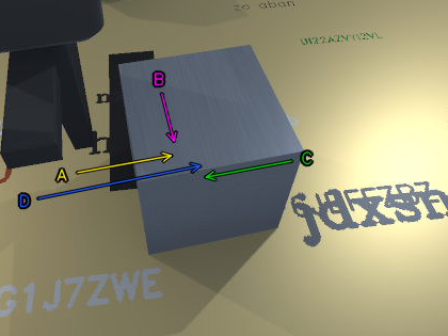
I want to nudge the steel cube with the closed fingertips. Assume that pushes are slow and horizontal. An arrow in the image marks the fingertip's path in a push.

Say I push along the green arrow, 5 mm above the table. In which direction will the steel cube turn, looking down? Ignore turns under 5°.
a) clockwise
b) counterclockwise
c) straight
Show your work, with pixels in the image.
The push goes from (291, 161) to (206, 177).
In the image, it goes mostly left.
The center of mass is at (200, 148). Projected to the push's height, it's at (198, 178).
The push's line passes through the center of mass.
Pushing left, through the center of mass, slides it with almost no turn.
Answer: c
